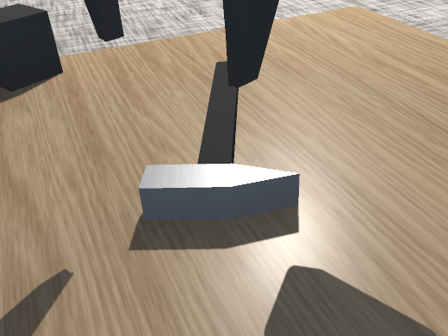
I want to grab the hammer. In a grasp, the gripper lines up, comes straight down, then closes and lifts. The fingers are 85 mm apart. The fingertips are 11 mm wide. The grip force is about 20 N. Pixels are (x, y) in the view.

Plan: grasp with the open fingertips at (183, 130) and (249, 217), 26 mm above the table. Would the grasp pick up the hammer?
No.
